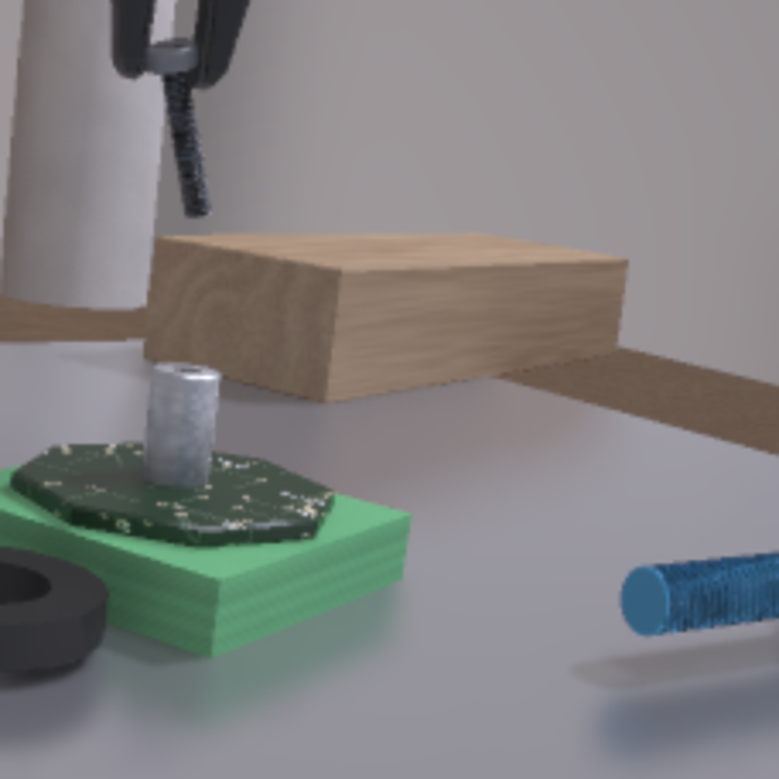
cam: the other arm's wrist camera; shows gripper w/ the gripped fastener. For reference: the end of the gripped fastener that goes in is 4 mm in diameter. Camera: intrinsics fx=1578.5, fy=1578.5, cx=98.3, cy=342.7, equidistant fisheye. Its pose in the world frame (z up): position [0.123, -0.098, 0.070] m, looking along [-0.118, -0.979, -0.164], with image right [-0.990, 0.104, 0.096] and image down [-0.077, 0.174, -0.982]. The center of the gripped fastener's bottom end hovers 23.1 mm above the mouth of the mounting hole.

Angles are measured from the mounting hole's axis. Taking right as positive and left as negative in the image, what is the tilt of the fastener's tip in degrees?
14°
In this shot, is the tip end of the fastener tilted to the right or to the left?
It's tilted to the right.
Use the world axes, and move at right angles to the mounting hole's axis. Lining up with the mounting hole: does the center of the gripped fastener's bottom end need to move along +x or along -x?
-x
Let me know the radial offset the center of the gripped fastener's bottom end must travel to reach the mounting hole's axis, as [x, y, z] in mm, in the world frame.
[-1.4, -4.3, 0.0]
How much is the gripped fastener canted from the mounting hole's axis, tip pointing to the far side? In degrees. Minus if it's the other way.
17
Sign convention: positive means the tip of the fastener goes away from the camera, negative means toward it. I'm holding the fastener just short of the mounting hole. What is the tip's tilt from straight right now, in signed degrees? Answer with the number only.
17
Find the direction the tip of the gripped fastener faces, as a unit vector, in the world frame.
[-0.30, -0.24, -0.92]
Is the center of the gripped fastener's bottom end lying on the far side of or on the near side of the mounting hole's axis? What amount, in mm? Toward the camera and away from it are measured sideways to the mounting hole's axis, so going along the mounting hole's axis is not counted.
Unclear from this view: somewhere between 7.0 mm to the near side and 5.0 mm to the far side. I'd look again from closer, or from another side.
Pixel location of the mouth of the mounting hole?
(186, 369)
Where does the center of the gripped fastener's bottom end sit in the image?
(198, 213)
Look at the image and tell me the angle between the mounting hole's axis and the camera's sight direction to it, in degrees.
80
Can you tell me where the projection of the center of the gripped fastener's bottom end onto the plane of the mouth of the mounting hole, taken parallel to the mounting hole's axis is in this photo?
(181, 374)
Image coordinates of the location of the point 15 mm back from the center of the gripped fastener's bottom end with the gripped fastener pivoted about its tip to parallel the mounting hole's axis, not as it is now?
(209, 107)
